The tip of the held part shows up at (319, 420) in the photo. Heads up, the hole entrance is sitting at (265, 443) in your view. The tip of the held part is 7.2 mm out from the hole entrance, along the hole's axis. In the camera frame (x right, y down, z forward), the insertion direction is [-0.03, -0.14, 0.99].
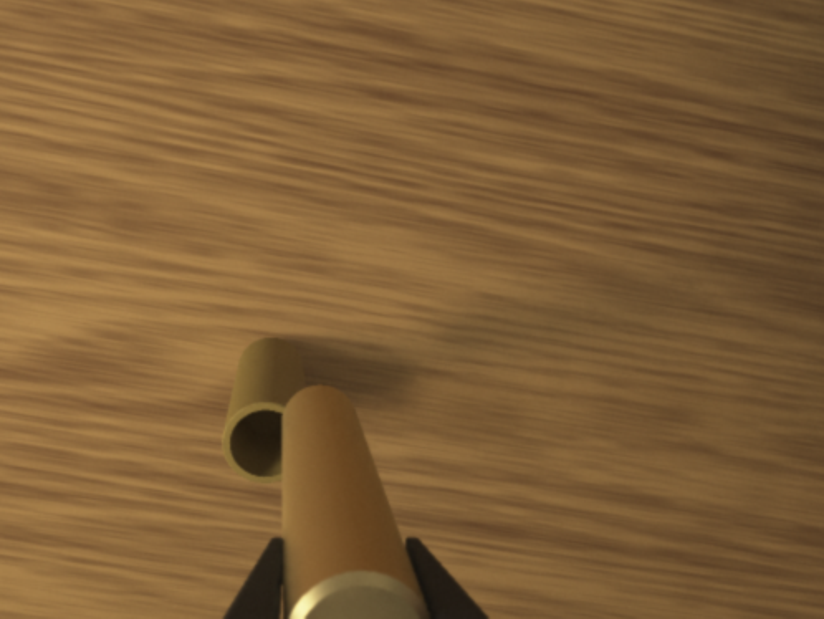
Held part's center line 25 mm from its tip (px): (327, 464)
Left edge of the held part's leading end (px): (286, 421)
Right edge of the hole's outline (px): (301, 442)
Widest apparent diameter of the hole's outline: 72 px
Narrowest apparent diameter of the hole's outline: 67 px
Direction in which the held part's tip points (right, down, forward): [-0.04, -0.03, 1.00]
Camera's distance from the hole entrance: 17.0 cm
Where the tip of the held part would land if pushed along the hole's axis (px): (317, 408)
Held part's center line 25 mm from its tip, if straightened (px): (325, 476)

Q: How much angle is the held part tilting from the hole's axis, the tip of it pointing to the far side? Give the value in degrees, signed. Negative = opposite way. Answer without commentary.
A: +6

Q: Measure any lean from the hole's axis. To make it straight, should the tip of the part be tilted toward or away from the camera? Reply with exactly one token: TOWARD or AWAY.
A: TOWARD

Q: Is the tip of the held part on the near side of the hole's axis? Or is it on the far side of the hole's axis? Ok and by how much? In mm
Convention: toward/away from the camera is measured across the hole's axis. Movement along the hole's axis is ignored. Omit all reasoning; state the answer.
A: 10.1 mm to the near side

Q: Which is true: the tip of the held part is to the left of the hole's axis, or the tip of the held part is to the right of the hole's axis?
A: Right

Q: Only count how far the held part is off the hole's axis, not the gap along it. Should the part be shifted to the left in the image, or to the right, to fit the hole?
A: It should be shifted to the left.

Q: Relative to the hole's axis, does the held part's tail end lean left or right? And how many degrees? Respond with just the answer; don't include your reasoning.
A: 1 degree right
